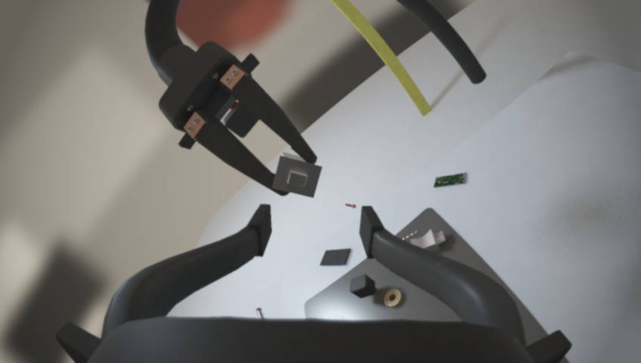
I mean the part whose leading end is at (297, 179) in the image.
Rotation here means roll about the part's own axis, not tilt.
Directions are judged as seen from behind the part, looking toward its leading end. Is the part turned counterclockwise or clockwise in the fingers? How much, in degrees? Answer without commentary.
26° clockwise
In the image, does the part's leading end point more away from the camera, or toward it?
toward
